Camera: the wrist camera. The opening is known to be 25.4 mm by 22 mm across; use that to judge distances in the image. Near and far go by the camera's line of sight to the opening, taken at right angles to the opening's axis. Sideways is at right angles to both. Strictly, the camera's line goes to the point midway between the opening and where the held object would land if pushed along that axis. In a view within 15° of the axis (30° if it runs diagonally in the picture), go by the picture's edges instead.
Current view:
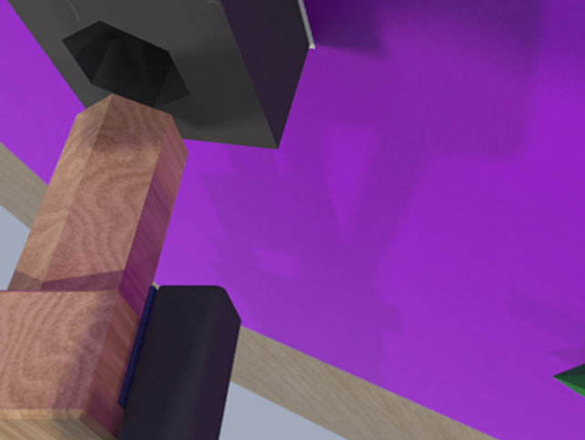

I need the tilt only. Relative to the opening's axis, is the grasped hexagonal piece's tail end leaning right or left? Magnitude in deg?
right, 3 degrees

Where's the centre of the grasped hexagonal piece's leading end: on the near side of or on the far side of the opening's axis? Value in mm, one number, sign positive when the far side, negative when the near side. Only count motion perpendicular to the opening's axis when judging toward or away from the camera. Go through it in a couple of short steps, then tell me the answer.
Tip at (134, 134), opening at (128, 68)
Gap along the axis ≈ 9.0 mm
Pushed straight in, it lands at (148, 101)
Its miss has a component of 21.1 px to the far side
Scale that way ≈ 2.61 px/mm
Offset = 21.1 / 2.61 = 8.1 mm
So: 8.1

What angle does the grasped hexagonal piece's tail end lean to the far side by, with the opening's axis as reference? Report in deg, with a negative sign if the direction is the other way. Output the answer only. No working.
-10
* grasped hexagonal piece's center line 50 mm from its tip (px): (64, 342)
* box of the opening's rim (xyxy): [65, 22, 187, 107]
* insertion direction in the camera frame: [0.14, -0.89, 0.43]
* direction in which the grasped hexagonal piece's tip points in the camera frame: [0.00, -0.85, 0.53]
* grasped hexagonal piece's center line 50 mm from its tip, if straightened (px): (43, 353)
